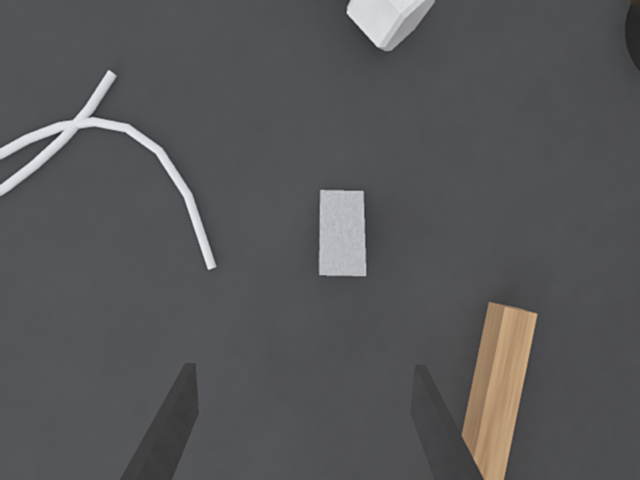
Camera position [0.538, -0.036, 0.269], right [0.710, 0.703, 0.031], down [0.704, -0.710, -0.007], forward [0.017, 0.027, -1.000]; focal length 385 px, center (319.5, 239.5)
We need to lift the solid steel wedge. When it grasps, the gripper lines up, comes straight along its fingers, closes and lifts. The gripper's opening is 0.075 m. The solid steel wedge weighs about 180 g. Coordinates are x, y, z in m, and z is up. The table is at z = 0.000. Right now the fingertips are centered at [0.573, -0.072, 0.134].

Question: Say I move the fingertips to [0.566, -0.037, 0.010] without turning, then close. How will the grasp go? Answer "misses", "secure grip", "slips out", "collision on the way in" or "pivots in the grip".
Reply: secure grip

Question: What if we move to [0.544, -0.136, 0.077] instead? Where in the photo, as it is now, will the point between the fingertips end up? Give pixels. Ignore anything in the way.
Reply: [173, 395]

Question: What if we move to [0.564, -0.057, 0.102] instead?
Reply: [315, 319]

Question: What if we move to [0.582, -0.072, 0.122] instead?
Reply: [321, 390]

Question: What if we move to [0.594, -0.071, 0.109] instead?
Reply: [342, 398]
